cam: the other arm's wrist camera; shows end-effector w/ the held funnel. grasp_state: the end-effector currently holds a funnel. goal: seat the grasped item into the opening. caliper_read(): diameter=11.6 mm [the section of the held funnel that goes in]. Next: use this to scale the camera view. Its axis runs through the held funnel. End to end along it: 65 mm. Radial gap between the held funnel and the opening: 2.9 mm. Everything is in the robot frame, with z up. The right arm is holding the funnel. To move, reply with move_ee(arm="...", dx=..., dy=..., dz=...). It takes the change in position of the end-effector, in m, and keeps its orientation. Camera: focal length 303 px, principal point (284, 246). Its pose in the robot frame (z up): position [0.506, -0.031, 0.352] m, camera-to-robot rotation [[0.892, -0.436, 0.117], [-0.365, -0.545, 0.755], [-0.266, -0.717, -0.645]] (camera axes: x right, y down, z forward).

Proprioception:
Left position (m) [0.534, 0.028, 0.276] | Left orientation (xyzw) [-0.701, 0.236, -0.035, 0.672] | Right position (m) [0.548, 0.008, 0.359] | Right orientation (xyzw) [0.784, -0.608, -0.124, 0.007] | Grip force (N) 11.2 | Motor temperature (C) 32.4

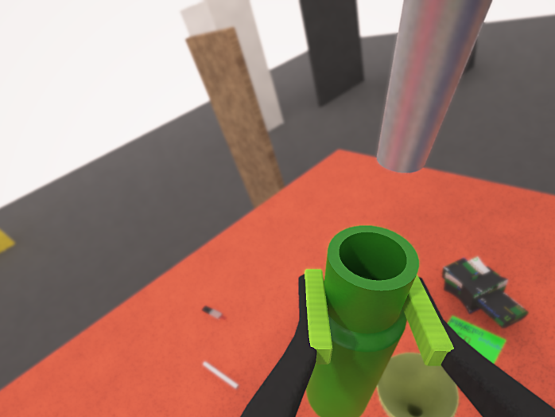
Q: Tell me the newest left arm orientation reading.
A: [-0.701, 0.236, -0.035, 0.672]
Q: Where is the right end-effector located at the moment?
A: [0.548, 0.008, 0.359]
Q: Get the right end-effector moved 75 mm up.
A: move_ee(arm="right", dx=0.000, dy=0.000, dz=0.075)
